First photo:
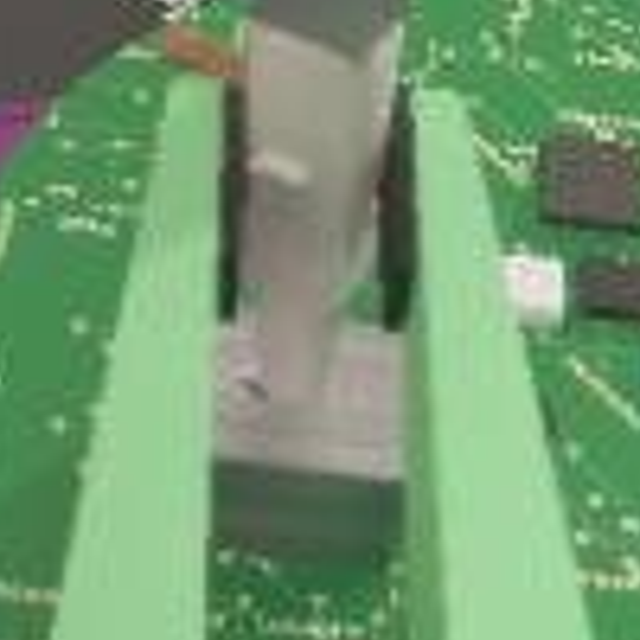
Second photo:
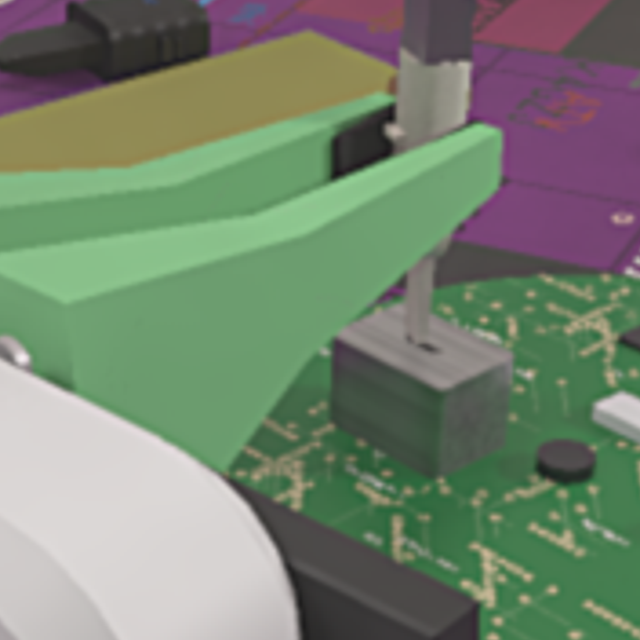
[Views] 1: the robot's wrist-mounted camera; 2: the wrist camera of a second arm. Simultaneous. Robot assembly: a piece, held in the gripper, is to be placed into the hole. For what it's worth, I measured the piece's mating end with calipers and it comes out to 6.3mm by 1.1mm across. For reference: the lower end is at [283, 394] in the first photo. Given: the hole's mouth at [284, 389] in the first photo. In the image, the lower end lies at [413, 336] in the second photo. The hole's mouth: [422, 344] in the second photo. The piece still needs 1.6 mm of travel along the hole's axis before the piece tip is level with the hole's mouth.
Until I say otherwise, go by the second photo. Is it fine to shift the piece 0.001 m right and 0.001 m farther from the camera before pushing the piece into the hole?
Not yet. Turn the piece 23° counterclockwise, as seen from its top. Then make that move, and guide it straight in.
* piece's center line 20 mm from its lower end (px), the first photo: [306, 207]
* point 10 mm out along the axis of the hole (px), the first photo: [295, 304]
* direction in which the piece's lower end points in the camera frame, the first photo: [-0.09, 0.70, 0.71]
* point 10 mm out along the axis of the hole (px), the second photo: [427, 272]
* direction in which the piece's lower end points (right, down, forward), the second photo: [0.01, 0.83, 0.56]
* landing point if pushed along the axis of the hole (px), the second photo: [412, 348]
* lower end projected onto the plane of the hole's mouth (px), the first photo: [281, 407]
